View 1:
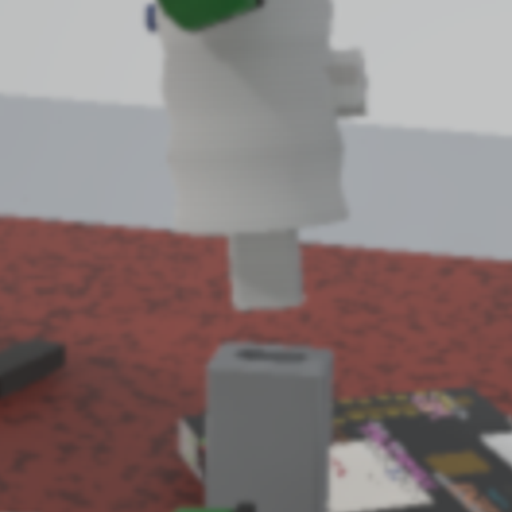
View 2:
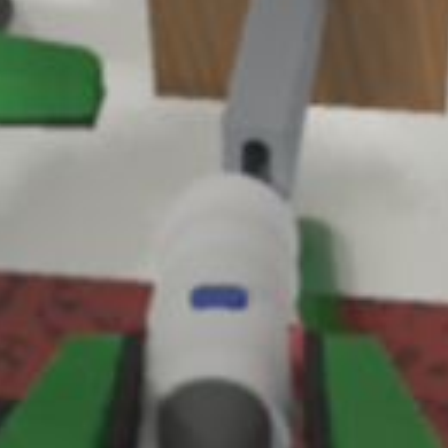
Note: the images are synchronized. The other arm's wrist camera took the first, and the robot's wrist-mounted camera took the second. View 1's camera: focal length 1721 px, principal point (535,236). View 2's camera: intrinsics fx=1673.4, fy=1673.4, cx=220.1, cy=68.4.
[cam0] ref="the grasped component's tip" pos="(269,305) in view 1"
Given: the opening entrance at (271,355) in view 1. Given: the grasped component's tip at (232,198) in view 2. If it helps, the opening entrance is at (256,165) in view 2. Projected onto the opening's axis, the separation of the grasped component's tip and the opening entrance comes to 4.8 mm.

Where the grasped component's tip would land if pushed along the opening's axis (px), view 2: (239,164)

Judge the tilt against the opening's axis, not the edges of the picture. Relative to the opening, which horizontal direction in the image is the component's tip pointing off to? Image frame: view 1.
Right

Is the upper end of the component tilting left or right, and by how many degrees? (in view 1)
Left, 6 degrees

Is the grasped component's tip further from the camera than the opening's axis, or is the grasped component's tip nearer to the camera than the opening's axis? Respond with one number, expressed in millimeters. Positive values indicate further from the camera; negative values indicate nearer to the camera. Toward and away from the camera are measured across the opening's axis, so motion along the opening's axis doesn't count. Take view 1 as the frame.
-1.5

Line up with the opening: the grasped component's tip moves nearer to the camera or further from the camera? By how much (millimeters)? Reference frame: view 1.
1.5 mm further

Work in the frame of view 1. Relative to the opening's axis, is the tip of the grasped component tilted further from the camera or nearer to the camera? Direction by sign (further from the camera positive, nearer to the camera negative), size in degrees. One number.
-8
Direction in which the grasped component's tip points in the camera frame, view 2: [0.05, -0.49, 0.87]

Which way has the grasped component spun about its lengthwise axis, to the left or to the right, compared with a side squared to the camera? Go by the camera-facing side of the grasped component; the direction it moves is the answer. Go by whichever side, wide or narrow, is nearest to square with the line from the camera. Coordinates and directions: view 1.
Left
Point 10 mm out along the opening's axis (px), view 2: (240,239)
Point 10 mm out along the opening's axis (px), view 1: (274,239)
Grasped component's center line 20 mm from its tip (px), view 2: (221,340)
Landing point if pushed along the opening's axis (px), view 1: (268,361)
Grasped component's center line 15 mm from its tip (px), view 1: (253,122)
